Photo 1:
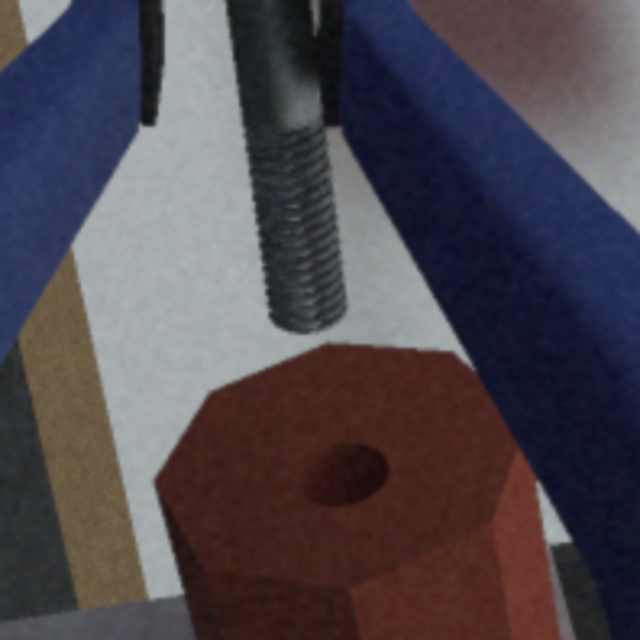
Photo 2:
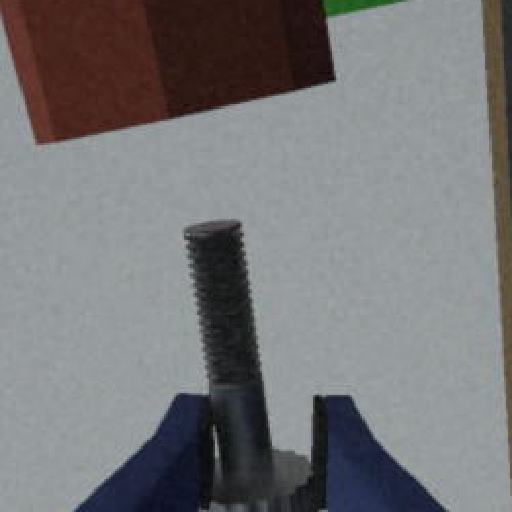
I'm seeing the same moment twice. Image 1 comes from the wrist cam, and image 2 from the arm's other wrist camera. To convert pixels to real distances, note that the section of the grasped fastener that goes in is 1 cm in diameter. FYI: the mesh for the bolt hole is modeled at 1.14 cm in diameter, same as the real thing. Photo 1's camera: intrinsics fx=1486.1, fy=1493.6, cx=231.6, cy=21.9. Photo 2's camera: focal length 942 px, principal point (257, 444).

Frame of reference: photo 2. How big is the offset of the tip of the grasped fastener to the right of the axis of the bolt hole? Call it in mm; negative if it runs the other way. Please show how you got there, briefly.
Tip at (212, 225), bolt hole at (179, 115)
Gap along the axis ≈ 17.7 mm
Pushed straight in, it lands at (187, 112)
Its miss has a component of 8.6 px to the right
Scale that way ≈ 6.56 px/mm
Offset = 8.6 / 6.56 = 1.3 mm
Answer: 1.3

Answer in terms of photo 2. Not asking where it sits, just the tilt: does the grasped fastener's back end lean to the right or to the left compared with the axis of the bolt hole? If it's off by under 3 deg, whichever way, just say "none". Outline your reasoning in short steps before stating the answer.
Tip at (212, 225)
50 mm back along its center line: (253, 498)
If it were straight, that would be at (271, 500)
The difference has a component of 17.9 px to the left
At about 5.48 px/mm, that's 17.9 / 5.48 = 3.3 mm
Its back end leans asin(3.3 / 50) = 4° that way, so its tip points to the right
Answer: Left

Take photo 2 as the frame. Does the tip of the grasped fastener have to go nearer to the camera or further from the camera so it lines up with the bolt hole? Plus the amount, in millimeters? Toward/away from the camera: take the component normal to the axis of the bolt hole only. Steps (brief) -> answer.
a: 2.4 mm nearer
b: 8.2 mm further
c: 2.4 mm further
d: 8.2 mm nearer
Photo 2: tip at (212, 225), bolt hole at (179, 115)
Photo 1: tip at (308, 313), bolt hole at (342, 473)
Let g be the gap along the axis, d the offset away from photo 2's camera, and s the offset to the right in photo 2
s ≈ 1.3 mm
In photo 2 it looks 17.6 mm out along the axis: 1.0 g - 0.01 d = 17.6
In photo 1 it looks 19.0 mm out along the axis: 0.78 g + 0.62 d + 0.1 s = 19.0
Solving: g = 17.7 mm, d = 8.2 mm
Answer: d

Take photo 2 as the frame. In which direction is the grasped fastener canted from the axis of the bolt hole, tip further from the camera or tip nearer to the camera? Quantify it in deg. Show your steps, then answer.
Tip at (212, 225)
50 mm back along its center line: (253, 498)
If it were straight, that would be at (271, 500)
The difference has a component of 4.5 px further from the camera
At about 2.21 px/mm, that's 4.5 / 2.21 = 2.0 mm
Its back end leans asin(2.0 / 50) = 2° that way, so its tip points nearer to the camera
Answer: Nearer, 2 deg

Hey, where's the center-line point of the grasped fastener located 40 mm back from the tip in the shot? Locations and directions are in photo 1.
(268, 5)

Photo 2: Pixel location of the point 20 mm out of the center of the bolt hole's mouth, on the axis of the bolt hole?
(208, 248)

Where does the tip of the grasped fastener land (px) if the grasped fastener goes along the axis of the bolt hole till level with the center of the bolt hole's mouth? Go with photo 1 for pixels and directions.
(334, 431)
